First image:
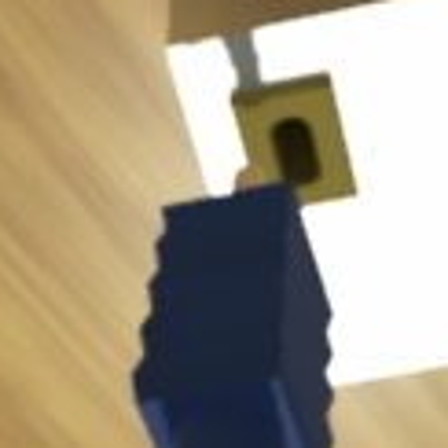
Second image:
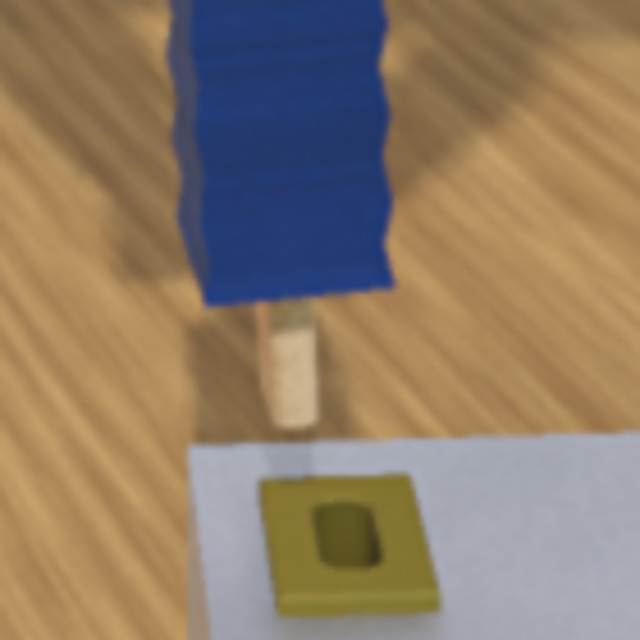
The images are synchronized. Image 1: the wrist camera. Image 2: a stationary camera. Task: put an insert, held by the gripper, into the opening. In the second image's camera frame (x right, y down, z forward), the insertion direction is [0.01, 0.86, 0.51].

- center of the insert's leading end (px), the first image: [256, 195]
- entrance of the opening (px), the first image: [295, 153]
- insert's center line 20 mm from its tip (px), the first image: [246, 304]
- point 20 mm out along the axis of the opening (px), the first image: [304, 264]
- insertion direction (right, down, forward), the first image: [0.00, -0.58, 0.82]
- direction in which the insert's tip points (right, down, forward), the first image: [0.08, -0.51, 0.85]
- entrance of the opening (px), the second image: [347, 532]
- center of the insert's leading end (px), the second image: [289, 404]
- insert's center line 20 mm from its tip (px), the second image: [277, 160]
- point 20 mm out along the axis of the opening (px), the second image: [355, 306]
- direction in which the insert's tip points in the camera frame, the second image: [0.07, 0.90, 0.43]
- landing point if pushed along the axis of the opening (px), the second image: [286, 514]
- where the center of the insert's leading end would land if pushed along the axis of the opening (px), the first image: [253, 142]
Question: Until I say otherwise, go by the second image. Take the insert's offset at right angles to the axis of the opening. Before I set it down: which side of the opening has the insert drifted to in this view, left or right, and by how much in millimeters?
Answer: Left, 4.8 millimeters
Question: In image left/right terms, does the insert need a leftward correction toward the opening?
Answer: No
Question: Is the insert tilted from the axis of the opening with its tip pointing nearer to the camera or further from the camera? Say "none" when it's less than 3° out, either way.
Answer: nearer
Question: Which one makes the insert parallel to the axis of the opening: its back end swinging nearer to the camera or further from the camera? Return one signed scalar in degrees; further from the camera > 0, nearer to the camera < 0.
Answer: -4.8
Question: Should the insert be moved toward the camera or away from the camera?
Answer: toward the camera
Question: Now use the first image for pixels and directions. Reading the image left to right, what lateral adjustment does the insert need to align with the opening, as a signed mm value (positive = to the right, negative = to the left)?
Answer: +4.9 mm
